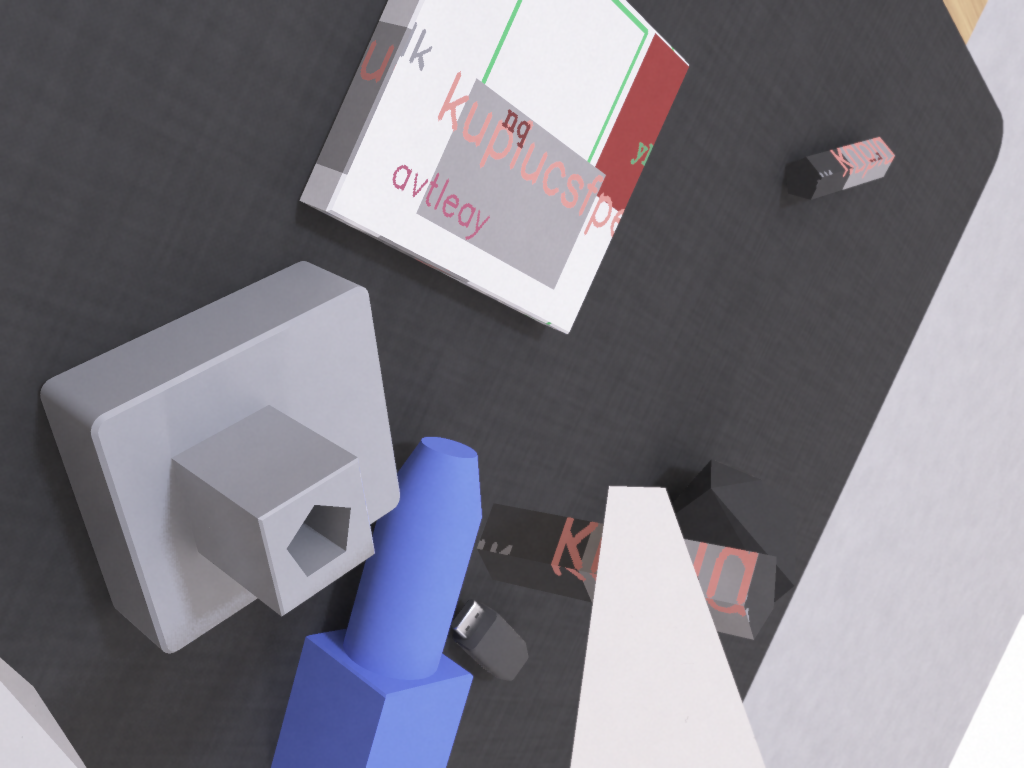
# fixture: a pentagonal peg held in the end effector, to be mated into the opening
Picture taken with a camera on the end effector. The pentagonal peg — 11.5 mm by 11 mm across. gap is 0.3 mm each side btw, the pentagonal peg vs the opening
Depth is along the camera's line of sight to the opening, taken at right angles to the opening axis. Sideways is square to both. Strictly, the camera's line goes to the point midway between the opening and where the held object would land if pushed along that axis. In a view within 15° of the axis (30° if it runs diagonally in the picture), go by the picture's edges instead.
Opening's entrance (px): [321, 538]
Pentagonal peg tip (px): [500, 538]
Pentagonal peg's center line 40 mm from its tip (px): [759, 592]
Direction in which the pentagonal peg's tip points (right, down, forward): [-0.84, -0.10, 0.53]
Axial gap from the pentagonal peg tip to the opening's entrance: 22.0 mm
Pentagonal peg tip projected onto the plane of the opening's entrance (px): [401, 480]

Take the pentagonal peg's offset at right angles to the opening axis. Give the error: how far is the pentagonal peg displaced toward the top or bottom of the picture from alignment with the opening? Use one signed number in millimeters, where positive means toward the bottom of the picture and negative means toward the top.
-14.0 mm

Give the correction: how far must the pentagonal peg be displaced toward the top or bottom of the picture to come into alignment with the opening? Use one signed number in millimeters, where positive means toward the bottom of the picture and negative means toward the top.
+14.0 mm

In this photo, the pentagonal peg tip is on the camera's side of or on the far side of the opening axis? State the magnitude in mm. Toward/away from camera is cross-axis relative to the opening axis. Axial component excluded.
Far side, 8.5 mm

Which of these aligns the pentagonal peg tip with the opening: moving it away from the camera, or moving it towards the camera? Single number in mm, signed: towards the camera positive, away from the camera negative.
+8.5

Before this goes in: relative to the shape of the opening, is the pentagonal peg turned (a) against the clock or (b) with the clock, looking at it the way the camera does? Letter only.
b

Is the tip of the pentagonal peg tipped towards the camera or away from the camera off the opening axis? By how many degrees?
Towards, 1.1°

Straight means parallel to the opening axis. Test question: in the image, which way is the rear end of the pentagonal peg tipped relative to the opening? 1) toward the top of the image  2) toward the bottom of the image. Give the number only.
1

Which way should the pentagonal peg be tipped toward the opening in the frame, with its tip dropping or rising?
rising
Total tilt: 16.0°
